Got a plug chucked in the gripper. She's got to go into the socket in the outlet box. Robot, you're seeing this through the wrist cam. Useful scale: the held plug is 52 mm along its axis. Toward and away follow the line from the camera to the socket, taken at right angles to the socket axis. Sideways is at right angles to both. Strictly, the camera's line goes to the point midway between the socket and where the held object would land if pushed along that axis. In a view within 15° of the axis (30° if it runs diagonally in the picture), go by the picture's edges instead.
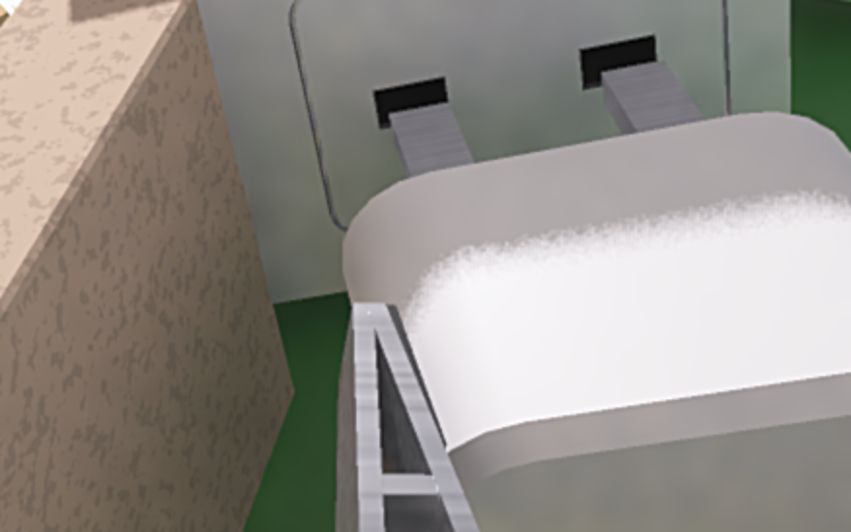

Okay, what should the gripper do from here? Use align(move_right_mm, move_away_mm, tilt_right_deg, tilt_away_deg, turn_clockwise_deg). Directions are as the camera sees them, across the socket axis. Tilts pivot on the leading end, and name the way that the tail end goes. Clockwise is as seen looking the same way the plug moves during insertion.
align(-0.2, 0.3, 0, 0, 0)

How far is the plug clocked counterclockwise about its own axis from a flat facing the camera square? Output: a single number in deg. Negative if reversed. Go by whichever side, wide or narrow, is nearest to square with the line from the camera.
-15

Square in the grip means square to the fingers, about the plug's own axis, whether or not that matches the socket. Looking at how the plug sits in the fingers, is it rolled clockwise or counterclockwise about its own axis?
counterclockwise
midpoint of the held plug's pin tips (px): x=524, y=100
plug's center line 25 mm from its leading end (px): x=606, y=259
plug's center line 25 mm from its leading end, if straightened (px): x=606, y=259
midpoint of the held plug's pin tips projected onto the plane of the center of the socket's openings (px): x=514, y=80
